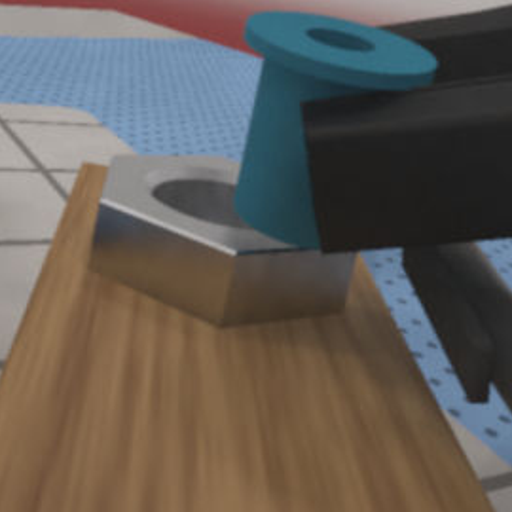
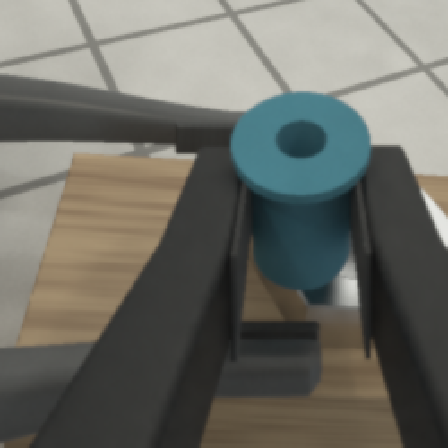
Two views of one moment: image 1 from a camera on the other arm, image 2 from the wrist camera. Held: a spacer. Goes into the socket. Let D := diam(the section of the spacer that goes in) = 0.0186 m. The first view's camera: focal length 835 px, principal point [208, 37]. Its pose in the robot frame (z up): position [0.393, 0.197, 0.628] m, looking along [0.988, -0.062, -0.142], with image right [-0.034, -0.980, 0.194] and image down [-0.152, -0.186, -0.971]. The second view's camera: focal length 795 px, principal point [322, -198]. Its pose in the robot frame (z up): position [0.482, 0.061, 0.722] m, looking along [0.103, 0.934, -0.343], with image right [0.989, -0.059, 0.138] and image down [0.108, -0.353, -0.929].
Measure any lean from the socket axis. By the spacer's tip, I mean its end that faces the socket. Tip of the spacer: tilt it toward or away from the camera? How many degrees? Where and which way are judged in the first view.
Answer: Toward, 7°
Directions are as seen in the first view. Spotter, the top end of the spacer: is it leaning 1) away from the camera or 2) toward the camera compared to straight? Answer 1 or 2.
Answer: 2
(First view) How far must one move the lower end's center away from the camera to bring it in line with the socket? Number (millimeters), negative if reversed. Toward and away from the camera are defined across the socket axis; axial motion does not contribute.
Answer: 10.5
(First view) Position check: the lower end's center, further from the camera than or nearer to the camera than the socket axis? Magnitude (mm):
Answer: 10.5 mm nearer
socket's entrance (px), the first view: [226, 195]
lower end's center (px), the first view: [298, 213]
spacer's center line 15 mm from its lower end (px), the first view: [322, 114]
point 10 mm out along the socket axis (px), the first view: [239, 133]
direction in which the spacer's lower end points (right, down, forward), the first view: [-0.18, 0.95, 0.27]
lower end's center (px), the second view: [301, 245]
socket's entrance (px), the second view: [356, 222]
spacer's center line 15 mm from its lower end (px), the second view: [301, 184]
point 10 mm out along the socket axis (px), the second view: [364, 185]
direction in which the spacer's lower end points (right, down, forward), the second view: [-0.01, 0.94, 0.34]
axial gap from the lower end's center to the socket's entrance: 3.3 mm
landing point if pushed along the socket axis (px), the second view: [299, 258]
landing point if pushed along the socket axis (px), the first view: [293, 236]
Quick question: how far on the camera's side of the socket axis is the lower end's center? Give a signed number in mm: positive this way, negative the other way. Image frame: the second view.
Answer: 11.4
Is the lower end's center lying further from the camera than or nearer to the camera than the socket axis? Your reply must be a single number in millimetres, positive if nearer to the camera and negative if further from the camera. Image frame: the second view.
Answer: 11.4
